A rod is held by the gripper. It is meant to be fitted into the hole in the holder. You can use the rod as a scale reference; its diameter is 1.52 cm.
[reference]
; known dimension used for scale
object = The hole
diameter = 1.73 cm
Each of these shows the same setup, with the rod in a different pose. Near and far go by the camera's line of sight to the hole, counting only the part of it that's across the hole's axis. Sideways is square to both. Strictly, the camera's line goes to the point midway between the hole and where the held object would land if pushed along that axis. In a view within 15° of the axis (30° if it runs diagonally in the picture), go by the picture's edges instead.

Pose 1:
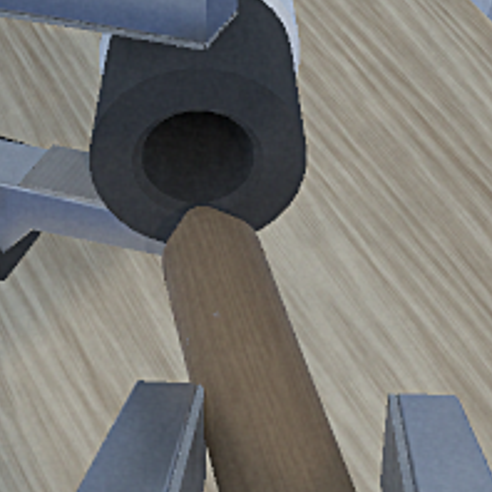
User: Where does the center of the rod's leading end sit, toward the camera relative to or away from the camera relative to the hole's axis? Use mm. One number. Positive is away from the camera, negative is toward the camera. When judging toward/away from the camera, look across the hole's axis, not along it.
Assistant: 9.6

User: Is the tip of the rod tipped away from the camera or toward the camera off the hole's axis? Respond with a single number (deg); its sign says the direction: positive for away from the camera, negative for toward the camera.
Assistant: 3

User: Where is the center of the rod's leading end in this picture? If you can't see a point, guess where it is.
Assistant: [200, 221]

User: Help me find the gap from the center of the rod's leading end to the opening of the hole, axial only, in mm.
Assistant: 2.1

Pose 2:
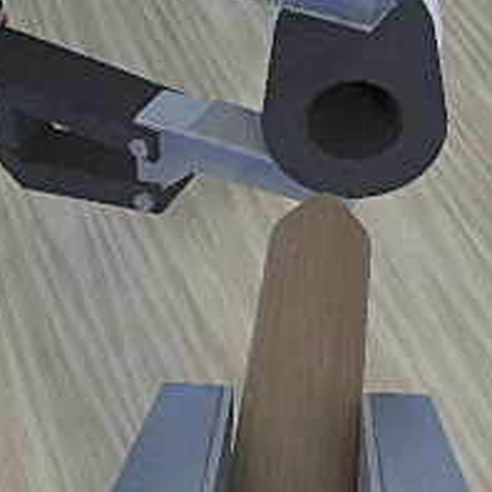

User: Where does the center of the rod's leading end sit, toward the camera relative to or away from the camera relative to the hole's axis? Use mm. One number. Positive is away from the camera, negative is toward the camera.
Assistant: -2.3

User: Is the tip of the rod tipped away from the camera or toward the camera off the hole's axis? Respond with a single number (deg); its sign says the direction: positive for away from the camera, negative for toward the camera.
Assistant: 1

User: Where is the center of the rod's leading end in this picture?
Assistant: [324, 207]

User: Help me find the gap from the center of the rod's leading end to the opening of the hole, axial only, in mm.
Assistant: 25.4

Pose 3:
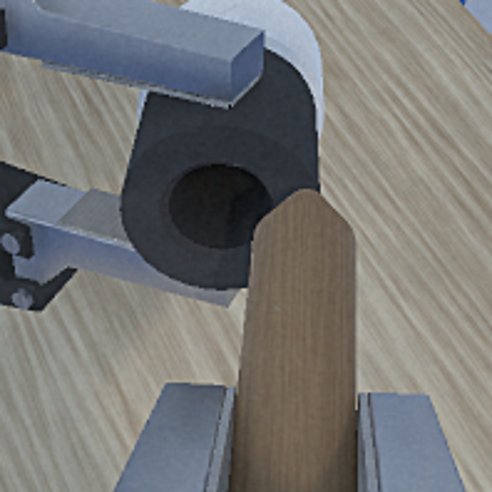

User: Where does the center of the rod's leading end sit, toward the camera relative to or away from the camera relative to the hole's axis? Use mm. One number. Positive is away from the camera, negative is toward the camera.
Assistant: -6.6

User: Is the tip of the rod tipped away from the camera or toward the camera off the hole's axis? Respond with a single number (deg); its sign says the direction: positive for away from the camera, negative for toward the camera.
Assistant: -5

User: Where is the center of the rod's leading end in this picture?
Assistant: [306, 203]

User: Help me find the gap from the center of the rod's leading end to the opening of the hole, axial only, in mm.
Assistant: 6.1

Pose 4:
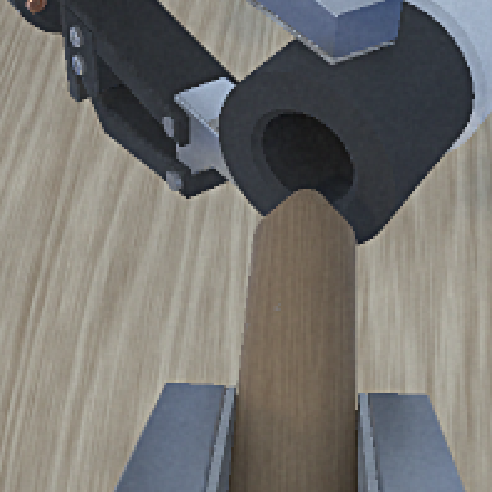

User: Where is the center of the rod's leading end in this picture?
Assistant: [306, 203]

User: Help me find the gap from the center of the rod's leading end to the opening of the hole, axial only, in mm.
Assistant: 6.8

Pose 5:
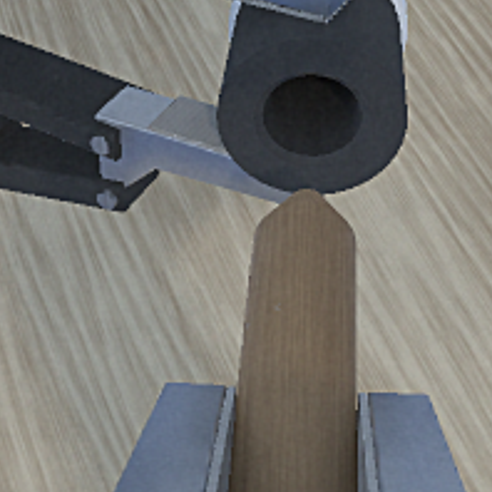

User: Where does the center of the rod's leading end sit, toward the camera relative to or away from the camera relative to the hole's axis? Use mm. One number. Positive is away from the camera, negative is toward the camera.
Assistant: 0.0

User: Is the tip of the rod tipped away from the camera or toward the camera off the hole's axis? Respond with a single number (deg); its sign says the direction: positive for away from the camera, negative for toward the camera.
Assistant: 0

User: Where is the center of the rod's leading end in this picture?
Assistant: [306, 203]

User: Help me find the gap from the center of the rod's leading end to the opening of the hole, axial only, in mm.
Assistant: 22.6

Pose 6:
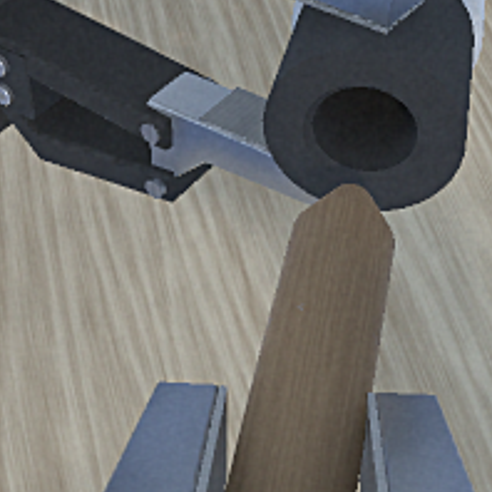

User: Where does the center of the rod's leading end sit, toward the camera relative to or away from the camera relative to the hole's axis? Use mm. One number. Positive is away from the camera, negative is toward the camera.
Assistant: 2.3

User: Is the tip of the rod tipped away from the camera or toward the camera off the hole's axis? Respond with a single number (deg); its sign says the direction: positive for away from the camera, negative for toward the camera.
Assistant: 0

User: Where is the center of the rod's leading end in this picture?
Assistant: [352, 198]

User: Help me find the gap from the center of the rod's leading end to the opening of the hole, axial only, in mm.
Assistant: 12.9

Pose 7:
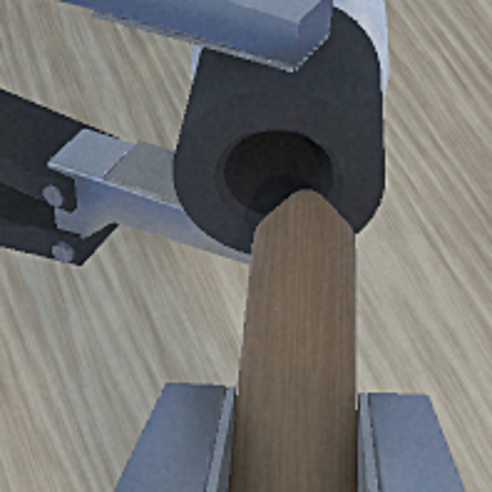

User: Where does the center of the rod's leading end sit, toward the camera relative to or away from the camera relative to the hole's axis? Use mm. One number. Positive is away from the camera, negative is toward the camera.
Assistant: 2.4

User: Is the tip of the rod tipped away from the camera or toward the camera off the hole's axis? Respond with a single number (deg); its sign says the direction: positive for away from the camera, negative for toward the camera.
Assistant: 0

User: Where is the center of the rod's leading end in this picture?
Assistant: [306, 204]

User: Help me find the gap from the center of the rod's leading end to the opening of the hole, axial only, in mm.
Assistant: 2.5

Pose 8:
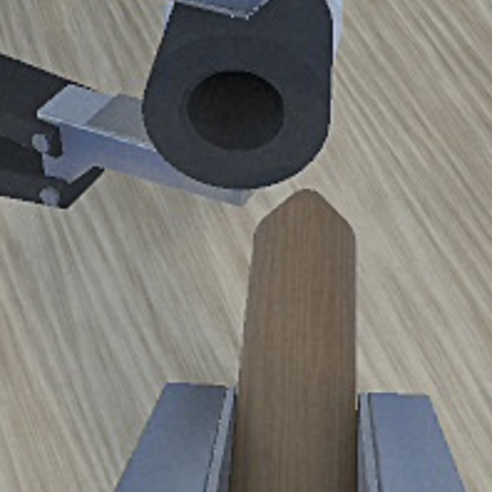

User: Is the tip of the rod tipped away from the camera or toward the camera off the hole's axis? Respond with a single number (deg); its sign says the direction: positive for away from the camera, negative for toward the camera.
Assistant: 0

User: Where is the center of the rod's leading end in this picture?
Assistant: [306, 203]

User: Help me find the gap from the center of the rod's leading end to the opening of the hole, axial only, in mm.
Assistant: 23.7
